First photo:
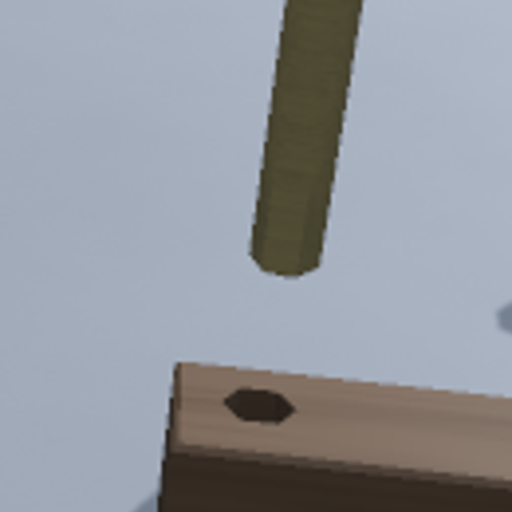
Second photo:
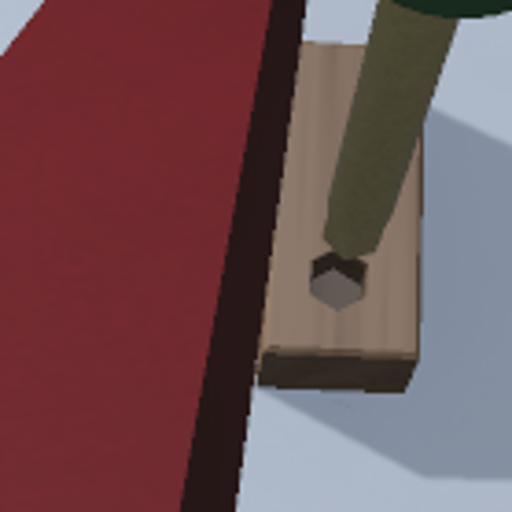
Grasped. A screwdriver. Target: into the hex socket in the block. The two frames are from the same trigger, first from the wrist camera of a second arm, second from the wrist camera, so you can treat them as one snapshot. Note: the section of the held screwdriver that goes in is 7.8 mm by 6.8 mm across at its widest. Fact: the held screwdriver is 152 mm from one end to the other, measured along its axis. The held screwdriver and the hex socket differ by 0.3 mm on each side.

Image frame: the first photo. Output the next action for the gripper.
Turn the screwdriver 12° anticlockwise, as seen from its tail end. Then push it straight in.
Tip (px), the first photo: (283, 264)
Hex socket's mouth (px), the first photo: (259, 405)
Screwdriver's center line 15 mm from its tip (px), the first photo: (303, 136)
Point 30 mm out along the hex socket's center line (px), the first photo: (296, 161)
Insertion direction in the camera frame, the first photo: [-0.08, 0.88, 0.46]
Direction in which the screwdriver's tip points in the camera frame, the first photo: [-0.08, 0.88, 0.46]
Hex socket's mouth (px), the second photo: (338, 278)
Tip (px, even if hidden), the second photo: (352, 231)
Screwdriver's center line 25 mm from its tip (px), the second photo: (375, 155)
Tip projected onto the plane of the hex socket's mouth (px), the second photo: (339, 276)
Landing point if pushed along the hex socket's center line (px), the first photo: (261, 406)
